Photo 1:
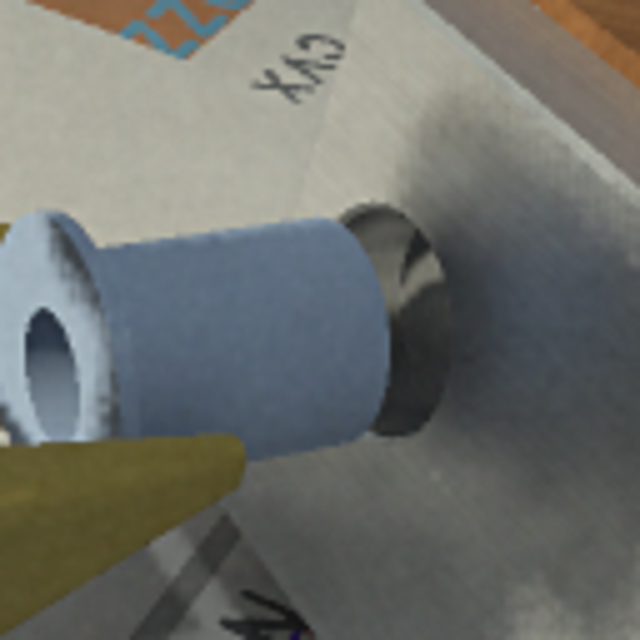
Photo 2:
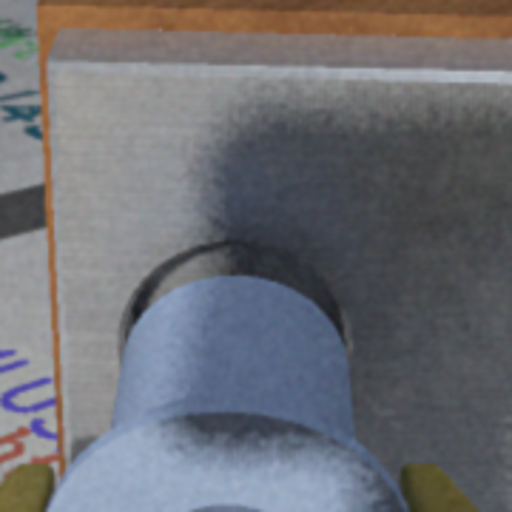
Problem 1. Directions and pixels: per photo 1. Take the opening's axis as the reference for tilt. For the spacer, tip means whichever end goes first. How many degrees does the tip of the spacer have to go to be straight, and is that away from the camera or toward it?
3°, away from the camera
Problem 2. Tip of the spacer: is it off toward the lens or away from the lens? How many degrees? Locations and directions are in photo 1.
Toward the lens, 3°
